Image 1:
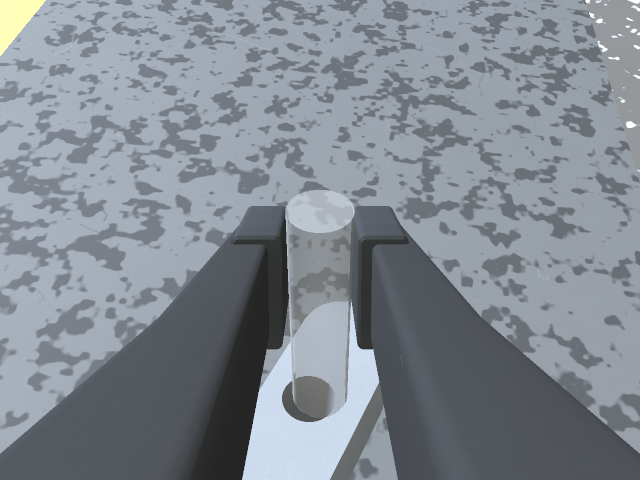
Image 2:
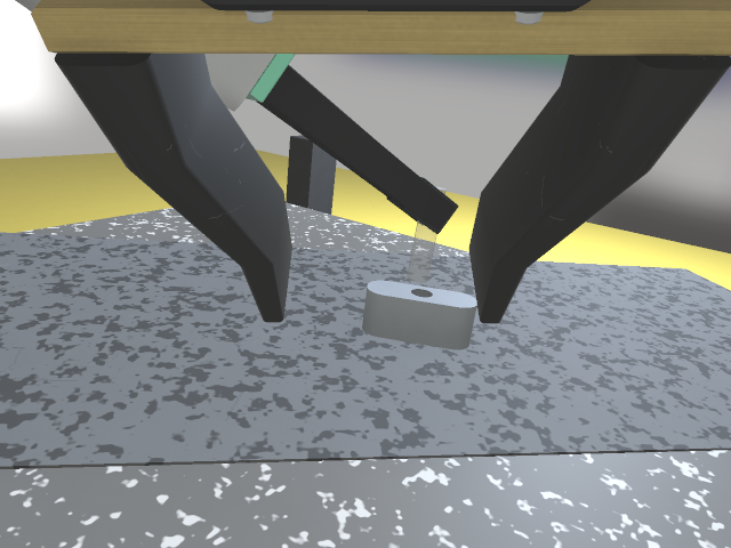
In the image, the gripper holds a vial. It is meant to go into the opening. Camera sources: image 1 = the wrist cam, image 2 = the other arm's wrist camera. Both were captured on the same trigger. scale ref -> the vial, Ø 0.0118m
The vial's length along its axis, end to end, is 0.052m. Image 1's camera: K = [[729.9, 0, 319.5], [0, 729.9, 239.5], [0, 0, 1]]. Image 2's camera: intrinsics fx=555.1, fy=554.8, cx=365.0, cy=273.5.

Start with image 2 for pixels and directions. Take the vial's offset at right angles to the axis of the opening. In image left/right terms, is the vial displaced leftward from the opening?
Yes

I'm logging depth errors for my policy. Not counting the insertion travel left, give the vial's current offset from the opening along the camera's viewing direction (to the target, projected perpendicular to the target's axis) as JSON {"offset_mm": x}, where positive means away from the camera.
{"offset_mm": -4.3}

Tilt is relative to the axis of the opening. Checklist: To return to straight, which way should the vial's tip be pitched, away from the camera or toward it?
The tip should be pitched 4° away from the camera.

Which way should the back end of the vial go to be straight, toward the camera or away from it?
Toward the camera, by 4°.

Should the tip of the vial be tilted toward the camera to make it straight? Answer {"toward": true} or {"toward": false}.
{"toward": false}

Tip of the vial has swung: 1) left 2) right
1

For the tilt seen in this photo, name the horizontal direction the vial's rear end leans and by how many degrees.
Right, 2°
